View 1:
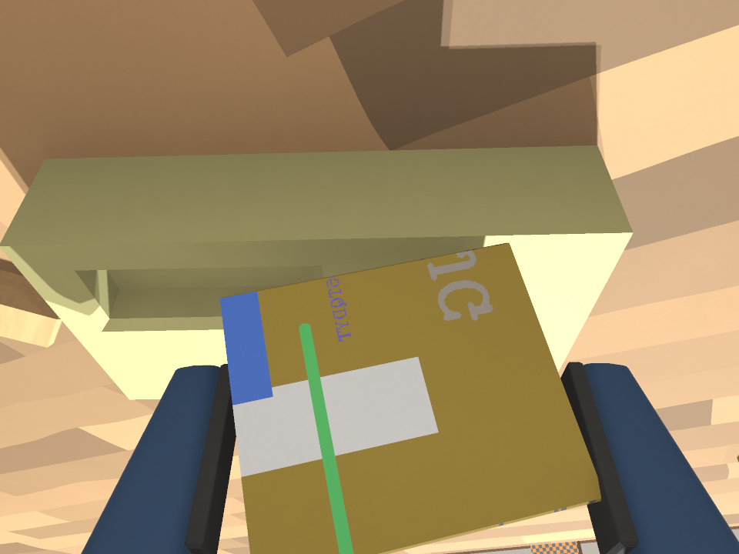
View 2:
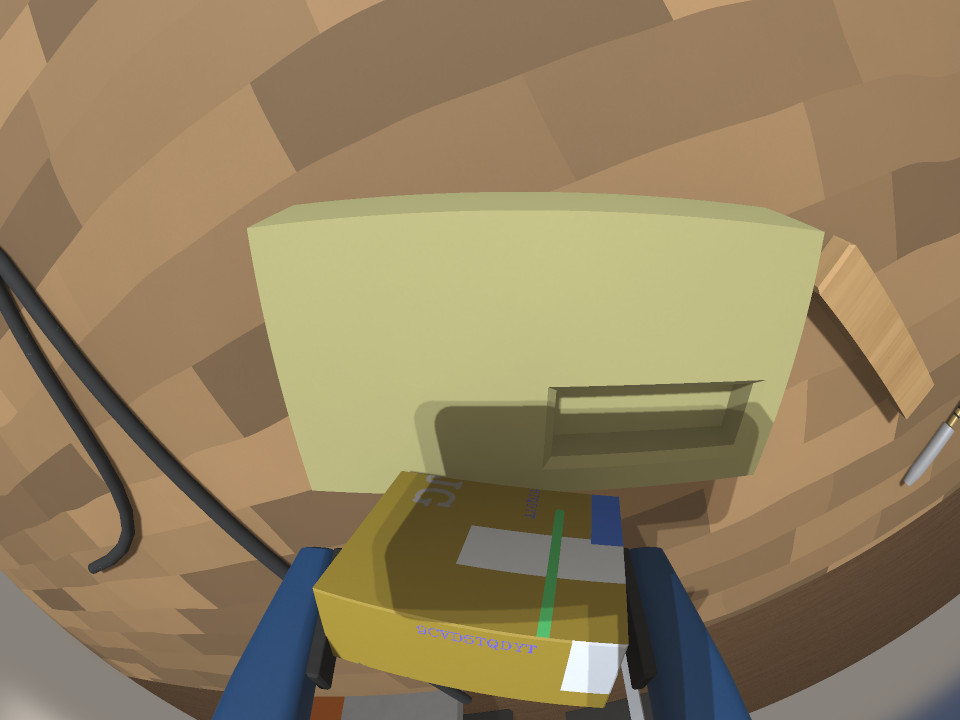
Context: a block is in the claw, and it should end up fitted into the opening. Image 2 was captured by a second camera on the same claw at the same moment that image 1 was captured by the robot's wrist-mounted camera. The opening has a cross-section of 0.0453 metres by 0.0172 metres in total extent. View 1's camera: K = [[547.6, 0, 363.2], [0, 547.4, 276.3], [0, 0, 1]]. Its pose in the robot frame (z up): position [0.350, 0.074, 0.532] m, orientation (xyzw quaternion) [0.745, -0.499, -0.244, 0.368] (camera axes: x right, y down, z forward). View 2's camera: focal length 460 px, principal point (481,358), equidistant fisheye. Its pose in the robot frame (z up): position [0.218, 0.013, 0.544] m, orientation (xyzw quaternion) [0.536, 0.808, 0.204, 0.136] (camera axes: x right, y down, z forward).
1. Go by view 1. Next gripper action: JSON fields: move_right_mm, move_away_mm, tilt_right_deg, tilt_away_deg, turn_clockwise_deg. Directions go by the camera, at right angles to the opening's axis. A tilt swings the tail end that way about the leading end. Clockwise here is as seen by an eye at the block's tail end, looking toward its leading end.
{"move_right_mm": -28.8, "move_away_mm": 22.3, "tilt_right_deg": -14, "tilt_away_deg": -10, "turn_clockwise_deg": -1}
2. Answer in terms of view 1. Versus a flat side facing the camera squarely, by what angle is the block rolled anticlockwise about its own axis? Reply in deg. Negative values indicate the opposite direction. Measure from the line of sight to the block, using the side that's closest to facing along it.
-7
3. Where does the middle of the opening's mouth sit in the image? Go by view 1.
(202,301)
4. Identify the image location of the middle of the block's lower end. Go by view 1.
(367,290)
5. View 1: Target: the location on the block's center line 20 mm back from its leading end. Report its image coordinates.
(396,410)
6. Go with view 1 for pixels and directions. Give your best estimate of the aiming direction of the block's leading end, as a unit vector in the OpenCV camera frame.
[-0.22, -0.89, 0.41]
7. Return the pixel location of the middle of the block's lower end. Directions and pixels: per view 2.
(505,518)
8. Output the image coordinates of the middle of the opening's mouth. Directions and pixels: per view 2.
(658,426)
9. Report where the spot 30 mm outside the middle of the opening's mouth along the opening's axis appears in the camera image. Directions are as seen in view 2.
(709,532)
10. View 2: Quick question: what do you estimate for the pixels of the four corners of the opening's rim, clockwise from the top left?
(557,395), (757,388), (737,449), (552,462)
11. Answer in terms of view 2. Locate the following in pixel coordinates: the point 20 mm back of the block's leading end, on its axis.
(485,582)
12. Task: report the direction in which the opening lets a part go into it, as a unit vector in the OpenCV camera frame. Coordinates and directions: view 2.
[0.00, -0.47, 0.88]
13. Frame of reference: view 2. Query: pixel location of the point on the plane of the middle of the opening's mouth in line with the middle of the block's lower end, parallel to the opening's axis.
(503,487)
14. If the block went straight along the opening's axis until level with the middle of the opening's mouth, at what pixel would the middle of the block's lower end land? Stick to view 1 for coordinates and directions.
(366,246)
